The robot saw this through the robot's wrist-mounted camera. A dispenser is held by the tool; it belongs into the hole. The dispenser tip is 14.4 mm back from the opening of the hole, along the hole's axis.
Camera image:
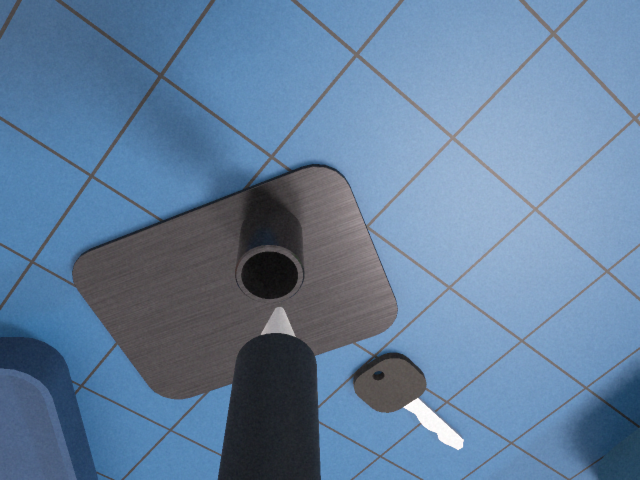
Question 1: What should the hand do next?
Tilt the dispenser's tail end 3° to the far side, pivoting on its tip. Shift the dispenser 0.0026 m left. Then slide it straight in.
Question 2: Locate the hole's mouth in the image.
(269, 275)
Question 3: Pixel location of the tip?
(279, 311)
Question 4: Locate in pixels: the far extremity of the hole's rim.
(269, 299)
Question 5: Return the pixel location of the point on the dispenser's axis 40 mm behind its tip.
(271, 442)
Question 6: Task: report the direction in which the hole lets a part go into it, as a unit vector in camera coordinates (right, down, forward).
[-0.04, -0.50, 0.86]
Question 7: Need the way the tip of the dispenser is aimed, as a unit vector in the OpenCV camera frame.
[-0.02, -0.46, 0.89]
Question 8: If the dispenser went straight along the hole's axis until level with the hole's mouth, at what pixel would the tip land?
(280, 276)
